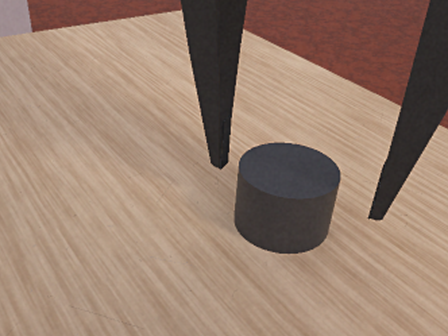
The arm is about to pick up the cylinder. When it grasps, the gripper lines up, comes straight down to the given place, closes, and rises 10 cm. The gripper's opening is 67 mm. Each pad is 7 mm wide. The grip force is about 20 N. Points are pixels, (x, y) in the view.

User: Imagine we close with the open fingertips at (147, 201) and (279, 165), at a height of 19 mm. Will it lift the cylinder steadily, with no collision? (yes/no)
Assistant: no
